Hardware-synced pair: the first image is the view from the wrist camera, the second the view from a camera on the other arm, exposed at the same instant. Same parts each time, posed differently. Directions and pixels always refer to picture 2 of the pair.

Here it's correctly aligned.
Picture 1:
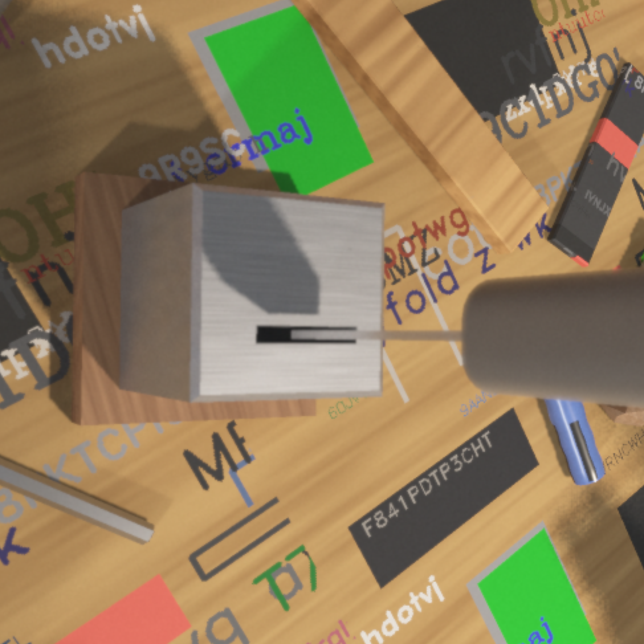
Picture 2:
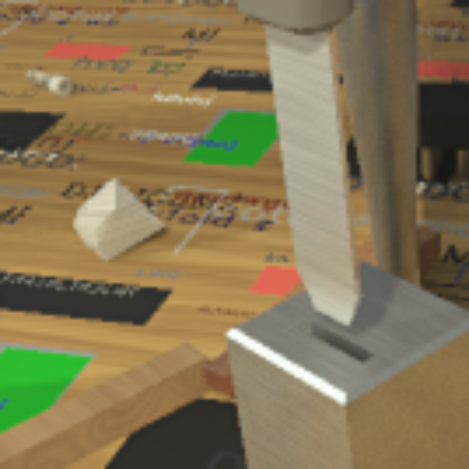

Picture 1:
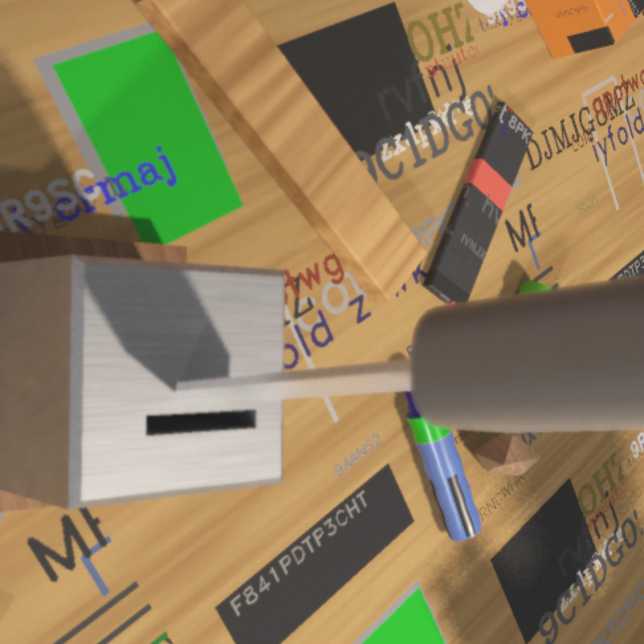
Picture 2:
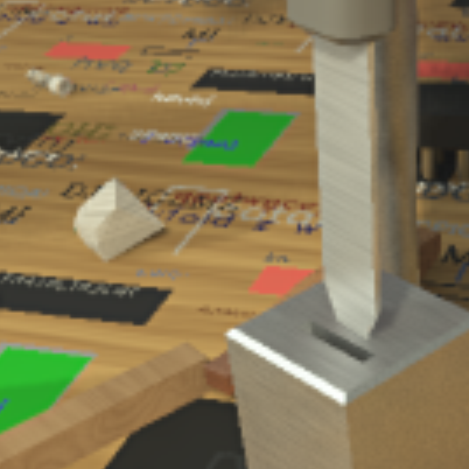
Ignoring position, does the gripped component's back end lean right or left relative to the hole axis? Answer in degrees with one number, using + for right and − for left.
+3.8
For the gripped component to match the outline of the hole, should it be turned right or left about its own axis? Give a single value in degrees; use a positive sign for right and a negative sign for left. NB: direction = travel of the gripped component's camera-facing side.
+6.5
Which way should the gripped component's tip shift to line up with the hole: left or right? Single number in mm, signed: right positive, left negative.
-3.7
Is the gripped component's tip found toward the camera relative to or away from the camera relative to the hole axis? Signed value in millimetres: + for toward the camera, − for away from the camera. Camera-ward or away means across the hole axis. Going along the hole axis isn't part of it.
-3.0

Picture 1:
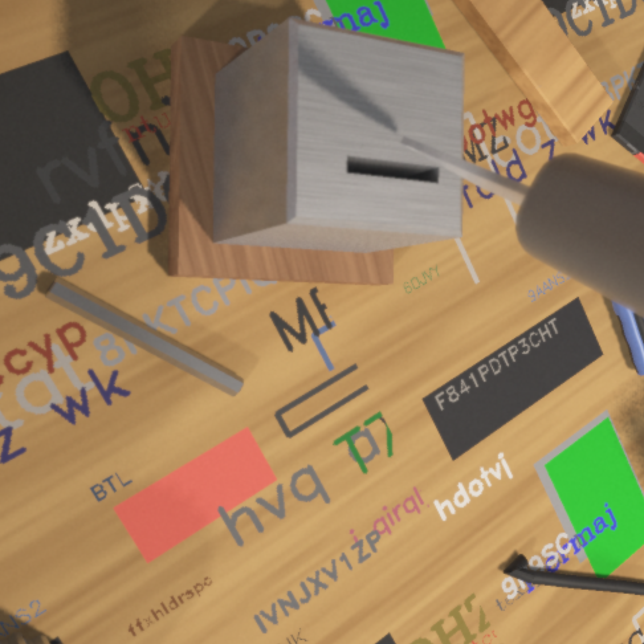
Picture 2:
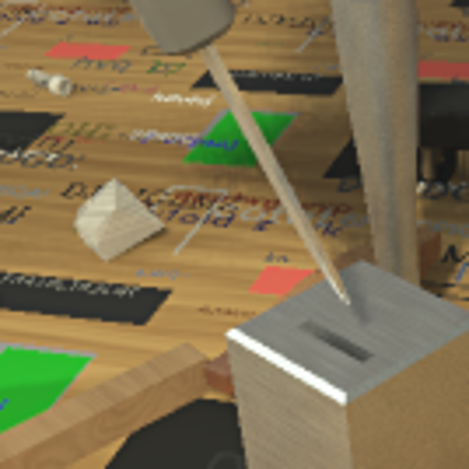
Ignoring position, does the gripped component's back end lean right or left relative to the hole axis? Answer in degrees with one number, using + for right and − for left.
-18.0
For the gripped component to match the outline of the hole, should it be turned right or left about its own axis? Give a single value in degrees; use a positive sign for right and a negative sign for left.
+20.9
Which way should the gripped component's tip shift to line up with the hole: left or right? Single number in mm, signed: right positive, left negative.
-1.9
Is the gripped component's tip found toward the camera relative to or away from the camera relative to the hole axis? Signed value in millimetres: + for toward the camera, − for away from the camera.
+0.7

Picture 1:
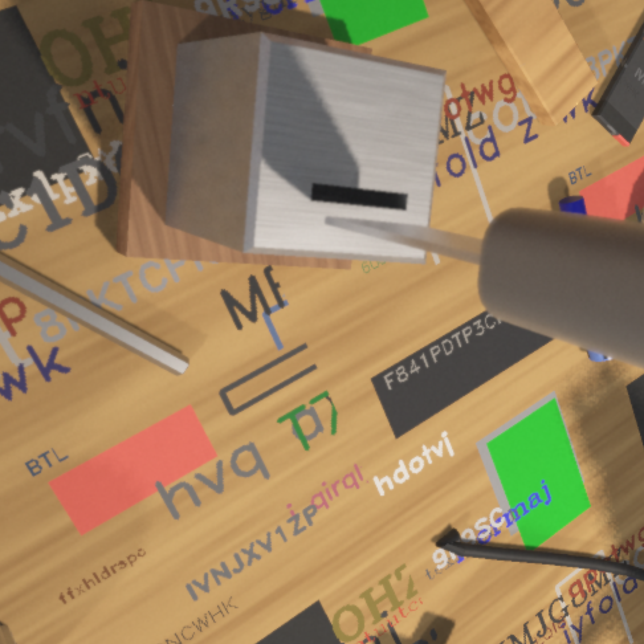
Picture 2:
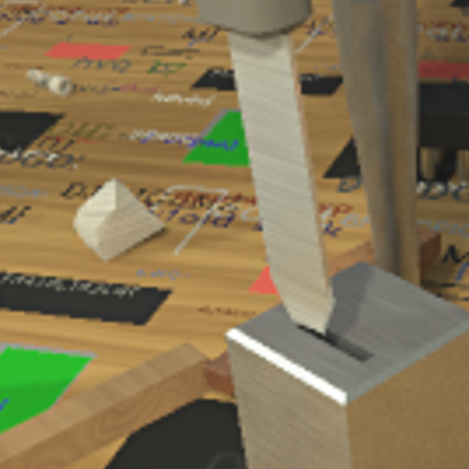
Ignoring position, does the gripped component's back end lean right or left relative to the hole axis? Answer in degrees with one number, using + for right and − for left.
-1.8
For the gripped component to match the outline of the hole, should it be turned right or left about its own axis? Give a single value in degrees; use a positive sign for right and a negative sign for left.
0.0
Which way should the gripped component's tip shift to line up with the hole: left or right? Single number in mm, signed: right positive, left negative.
+5.1
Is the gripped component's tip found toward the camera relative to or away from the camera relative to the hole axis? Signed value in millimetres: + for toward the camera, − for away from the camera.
+0.2

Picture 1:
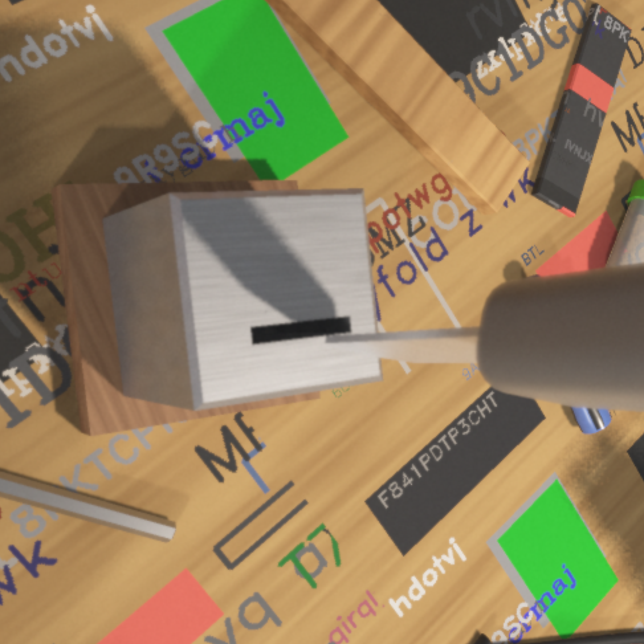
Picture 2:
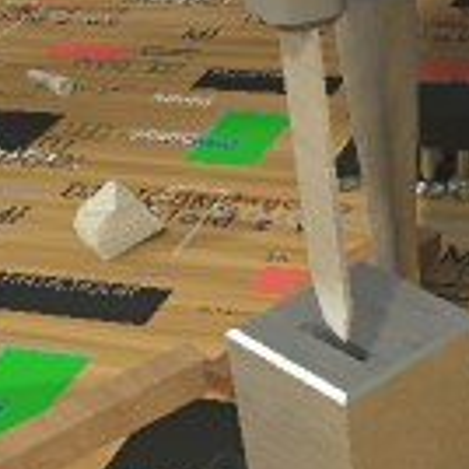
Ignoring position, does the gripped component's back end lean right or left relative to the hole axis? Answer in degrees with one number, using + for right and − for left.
-0.4
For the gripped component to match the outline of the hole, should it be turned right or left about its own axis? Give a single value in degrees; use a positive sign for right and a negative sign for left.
+18.6
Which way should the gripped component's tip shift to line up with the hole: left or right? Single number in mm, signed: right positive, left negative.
-0.3
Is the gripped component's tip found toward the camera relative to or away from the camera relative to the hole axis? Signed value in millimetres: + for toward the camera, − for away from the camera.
+7.9

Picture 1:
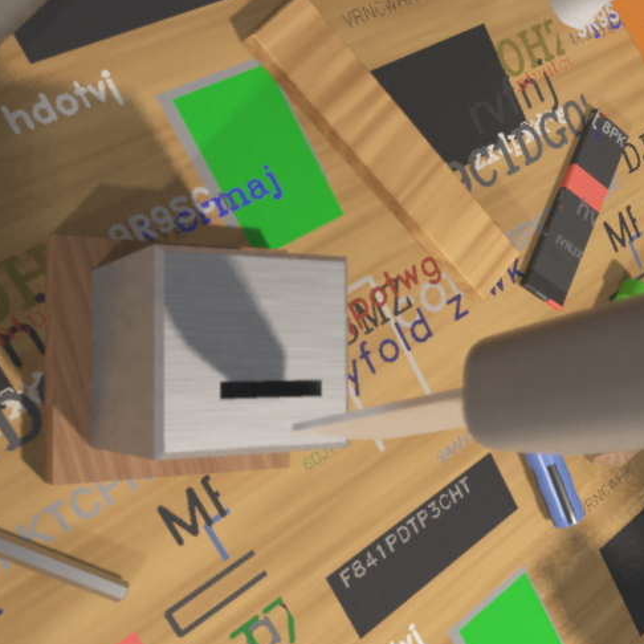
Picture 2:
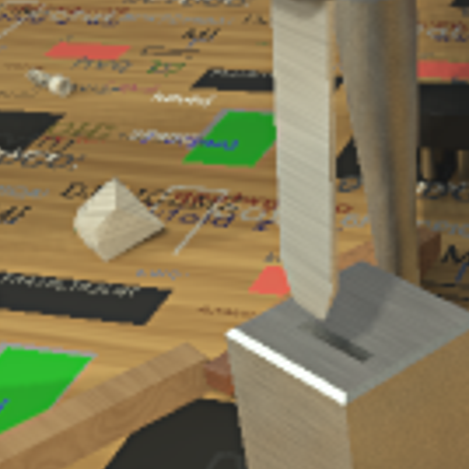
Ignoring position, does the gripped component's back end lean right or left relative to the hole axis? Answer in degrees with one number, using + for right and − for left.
+5.1
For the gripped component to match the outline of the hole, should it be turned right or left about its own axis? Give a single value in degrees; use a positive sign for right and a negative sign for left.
+7.1
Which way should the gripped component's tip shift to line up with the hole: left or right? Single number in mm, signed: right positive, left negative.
+4.4
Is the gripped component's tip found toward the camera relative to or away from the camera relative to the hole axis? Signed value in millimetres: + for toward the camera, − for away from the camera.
+8.2
